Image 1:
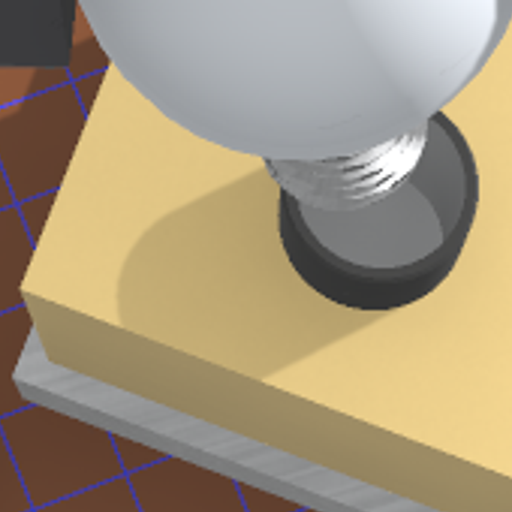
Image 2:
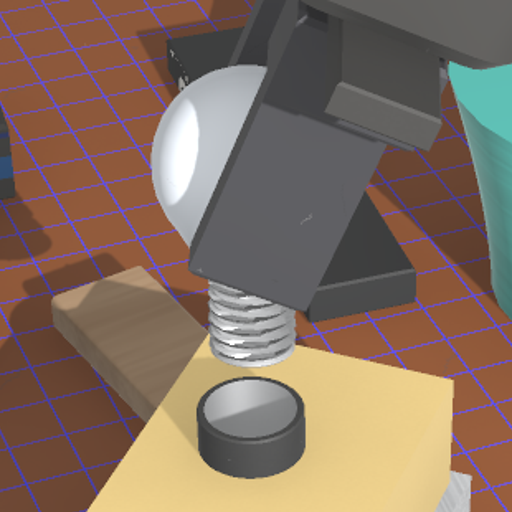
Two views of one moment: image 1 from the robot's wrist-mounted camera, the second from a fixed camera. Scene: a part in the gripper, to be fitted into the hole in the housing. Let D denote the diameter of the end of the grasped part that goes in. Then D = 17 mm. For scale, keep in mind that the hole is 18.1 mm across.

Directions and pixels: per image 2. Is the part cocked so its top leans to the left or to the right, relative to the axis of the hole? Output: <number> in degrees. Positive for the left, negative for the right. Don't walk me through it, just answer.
0
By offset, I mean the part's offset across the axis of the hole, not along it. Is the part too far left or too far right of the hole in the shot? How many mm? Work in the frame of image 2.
Right, 0.8 mm
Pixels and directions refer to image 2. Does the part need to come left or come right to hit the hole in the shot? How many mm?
Left, 0.8 mm
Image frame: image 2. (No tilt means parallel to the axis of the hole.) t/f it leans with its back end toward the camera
false
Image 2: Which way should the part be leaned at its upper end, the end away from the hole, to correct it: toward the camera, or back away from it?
Toward the camera
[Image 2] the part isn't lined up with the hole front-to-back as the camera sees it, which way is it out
back, away from the camera
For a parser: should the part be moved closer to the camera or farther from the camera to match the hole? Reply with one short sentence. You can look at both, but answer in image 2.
It should be moved closer to the camera.
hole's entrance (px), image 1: (380, 184)
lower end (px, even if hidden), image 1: (343, 132)
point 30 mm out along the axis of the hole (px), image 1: (414, 41)
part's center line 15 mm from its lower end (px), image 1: (328, 57)
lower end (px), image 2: (252, 348)
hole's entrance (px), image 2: (250, 408)
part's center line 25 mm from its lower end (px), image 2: (250, 229)
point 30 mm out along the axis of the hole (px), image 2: (246, 281)
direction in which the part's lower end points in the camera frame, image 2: [-0.01, 0.83, 0.55]
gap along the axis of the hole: 10.8 mm
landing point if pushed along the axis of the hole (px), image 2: (254, 393)
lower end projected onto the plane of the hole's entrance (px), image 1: (335, 177)
